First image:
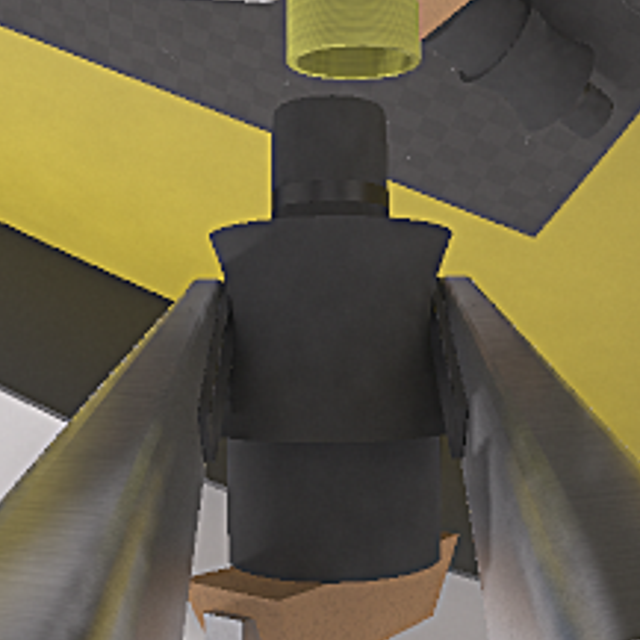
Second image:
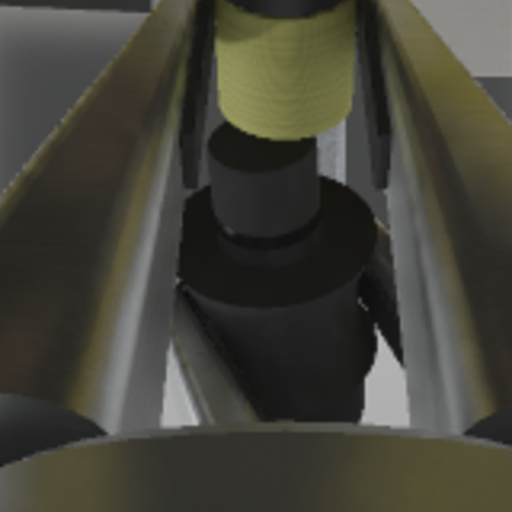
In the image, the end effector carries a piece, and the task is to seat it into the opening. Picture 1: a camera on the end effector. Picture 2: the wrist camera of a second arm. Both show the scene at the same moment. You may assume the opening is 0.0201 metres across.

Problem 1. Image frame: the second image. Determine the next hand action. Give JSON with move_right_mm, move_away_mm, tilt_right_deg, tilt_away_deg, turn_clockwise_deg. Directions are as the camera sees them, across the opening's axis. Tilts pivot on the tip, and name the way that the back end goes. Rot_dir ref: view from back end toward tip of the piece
{"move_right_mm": 4.3, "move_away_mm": 1.4, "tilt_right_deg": -3, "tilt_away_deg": 4, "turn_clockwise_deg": 0}
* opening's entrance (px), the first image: (353, 62)
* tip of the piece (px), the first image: (329, 112)
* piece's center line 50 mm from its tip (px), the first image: (333, 409)
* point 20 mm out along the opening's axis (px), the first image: (355, 177)
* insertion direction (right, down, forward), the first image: [-0.01, -0.99, 0.16]
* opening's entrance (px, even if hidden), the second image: (285, 97)
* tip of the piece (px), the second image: (260, 140)
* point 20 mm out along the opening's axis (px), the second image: (285, 183)
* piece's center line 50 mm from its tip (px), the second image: (279, 331)
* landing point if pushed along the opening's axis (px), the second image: (260, 102)
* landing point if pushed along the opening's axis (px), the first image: (328, 65)

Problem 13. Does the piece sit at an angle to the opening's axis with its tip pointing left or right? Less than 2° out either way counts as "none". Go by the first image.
none
